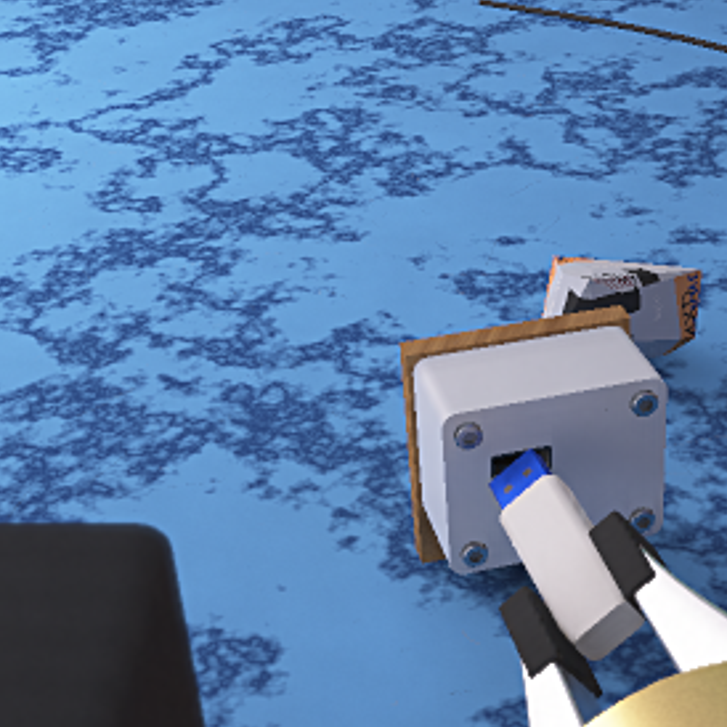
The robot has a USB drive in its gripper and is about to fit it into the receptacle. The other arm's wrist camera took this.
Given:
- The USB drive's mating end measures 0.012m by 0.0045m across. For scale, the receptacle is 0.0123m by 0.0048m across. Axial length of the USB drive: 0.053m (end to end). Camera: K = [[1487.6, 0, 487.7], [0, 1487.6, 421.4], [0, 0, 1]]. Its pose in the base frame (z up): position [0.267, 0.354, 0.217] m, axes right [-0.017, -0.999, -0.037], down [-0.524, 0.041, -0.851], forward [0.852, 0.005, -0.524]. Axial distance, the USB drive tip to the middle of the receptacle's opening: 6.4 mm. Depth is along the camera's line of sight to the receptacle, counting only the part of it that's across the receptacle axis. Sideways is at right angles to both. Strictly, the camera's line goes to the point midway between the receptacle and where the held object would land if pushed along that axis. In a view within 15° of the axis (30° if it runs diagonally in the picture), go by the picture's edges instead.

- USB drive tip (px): (514, 470)
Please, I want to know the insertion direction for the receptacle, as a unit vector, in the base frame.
[0.97, 0.26, 0.00]
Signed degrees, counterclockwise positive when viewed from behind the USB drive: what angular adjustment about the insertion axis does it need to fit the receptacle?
-37
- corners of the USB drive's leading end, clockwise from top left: (487, 483), (530, 446), (542, 458), (499, 494)
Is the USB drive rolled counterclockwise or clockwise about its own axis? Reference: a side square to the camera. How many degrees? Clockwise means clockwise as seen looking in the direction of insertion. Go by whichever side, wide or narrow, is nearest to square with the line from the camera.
counterclockwise, 13°
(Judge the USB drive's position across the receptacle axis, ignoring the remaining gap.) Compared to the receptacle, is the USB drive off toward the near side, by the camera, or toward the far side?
Toward the near side, 3.8 mm.
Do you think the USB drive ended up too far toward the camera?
Yes
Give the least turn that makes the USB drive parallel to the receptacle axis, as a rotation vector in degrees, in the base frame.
[-1, 3, -2]
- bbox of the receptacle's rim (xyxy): [493, 448, 548, 477]
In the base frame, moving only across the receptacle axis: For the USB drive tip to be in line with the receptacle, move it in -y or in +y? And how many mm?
-y, 3.3 mm
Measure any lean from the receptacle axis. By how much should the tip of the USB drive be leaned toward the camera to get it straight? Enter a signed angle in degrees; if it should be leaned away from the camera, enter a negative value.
-4°
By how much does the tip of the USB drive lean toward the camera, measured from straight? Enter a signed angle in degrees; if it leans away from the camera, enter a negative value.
4°
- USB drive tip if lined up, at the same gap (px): (530, 478)
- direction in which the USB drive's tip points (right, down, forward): [-0.32, -0.53, 0.78]
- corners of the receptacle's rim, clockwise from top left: (493, 458), (548, 448), (548, 467), (494, 477)
